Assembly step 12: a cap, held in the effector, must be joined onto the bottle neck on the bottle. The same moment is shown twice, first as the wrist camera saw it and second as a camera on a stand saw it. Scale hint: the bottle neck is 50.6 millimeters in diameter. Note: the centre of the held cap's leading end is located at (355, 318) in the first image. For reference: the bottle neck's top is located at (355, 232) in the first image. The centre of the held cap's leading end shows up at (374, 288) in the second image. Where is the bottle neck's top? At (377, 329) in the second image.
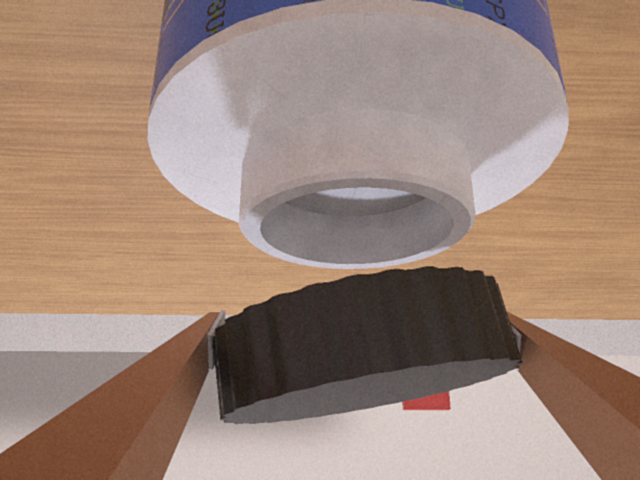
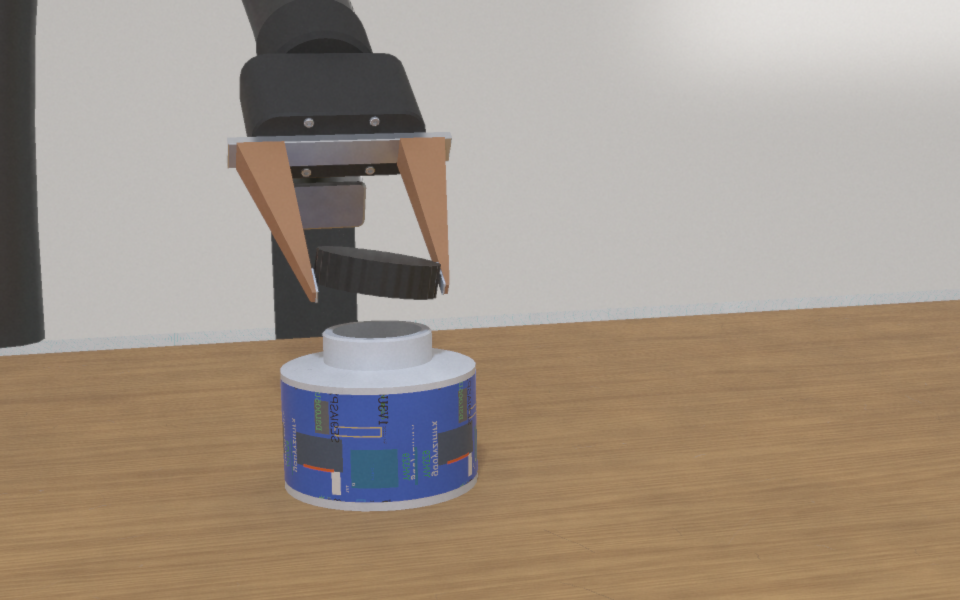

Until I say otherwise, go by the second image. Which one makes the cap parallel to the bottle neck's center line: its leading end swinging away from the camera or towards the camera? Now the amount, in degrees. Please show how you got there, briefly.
If it were straight, the cap would be seen about 81° from end-on
It's seen about 84° from end-on
Its back end leans 84 - 81 = 3° away from the camera, so its leading end points towards the camera
Final answer: 3° away

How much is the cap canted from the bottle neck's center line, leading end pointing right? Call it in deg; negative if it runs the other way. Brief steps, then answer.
Leading end at (374, 288)
10 mm back along its center line: (377, 267)
If it were straight, that would be at (374, 267)
The difference has a component of 3.6 px right
At about 2.18 px/mm, that's 3.6 / 2.18 = 1.7 mm
Its back end leans asin(1.7 / 10) = 10° that way, so its leading end points left
Final answer: -10
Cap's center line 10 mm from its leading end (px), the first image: (365, 367)
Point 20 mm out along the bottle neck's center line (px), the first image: (358, 322)
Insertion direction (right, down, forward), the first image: [0.00, -0.93, 0.38]
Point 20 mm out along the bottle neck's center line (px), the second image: (375, 287)
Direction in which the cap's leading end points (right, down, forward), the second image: [-0.14, 0.98, 0.12]
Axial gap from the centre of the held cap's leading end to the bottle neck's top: 19.2 mm
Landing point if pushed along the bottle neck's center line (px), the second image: (375, 329)
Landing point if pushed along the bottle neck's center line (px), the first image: (353, 231)

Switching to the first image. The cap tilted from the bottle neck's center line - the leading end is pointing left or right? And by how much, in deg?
10° left
